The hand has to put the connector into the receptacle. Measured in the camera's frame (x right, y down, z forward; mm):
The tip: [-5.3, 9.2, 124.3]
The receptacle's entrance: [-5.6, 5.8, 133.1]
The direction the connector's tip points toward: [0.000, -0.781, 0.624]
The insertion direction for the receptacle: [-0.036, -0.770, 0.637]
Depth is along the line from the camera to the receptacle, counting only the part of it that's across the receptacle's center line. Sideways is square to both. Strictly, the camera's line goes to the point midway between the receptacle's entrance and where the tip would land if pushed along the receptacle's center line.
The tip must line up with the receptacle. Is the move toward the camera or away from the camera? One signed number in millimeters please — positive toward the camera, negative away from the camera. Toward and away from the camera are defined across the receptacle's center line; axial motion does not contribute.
-5
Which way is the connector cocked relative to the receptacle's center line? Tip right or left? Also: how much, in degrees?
right, 2 deg
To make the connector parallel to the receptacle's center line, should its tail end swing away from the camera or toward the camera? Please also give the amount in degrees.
toward, 1 deg
